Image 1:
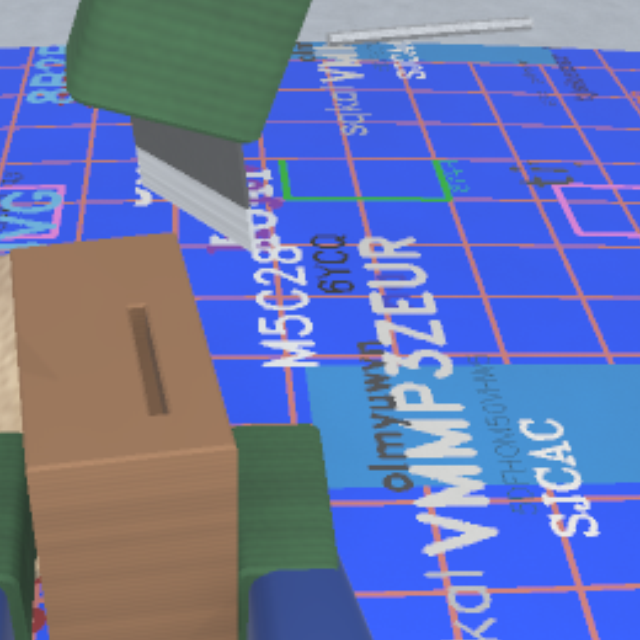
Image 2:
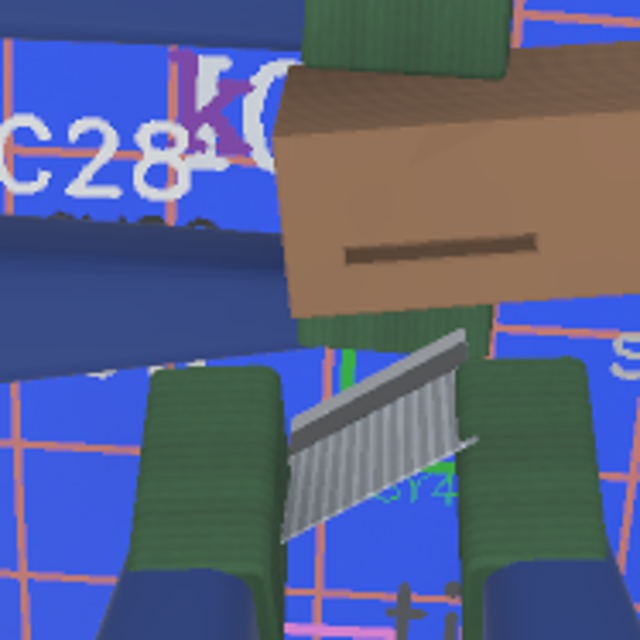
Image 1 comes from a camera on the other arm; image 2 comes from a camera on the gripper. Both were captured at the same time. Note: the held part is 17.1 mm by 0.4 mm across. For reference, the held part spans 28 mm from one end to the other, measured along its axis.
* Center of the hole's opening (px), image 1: (147, 355)
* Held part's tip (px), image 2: (378, 374)
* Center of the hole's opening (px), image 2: (440, 250)
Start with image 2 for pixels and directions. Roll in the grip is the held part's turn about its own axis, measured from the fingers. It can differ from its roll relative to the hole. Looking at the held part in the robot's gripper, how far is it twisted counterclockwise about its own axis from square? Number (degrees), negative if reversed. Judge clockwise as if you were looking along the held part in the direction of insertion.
28
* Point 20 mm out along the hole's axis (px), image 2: (444, 334)
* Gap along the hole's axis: 18.2 mm
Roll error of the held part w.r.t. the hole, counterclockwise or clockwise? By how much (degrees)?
25° counterclockwise
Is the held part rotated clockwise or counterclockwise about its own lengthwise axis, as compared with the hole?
Counterclockwise
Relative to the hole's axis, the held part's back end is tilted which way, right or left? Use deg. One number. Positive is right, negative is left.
0
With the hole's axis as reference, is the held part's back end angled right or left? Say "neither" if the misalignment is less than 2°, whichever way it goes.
neither
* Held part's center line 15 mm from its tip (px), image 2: (376, 432)
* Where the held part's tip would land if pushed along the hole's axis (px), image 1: (200, 388)
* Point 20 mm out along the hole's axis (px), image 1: (137, 169)
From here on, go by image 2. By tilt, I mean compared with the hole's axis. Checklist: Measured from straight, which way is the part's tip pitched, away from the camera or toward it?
The tip is pitched 7° away from the camera.
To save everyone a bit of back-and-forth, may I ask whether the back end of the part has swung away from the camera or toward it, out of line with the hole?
Toward
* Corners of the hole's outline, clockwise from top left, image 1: (128, 306), (144, 304), (168, 412), (150, 414)
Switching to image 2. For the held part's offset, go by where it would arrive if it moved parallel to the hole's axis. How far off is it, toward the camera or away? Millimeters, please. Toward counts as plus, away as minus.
-4.7 mm
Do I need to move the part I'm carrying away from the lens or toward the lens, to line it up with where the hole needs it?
I need to move it toward the lens.
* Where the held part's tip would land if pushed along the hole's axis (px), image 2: (381, 295)
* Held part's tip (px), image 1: (196, 216)
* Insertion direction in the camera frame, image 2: [-0.01, -0.43, 0.90]
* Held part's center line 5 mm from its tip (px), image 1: (188, 164)
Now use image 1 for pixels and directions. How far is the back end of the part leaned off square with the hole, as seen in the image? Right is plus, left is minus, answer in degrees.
-7°
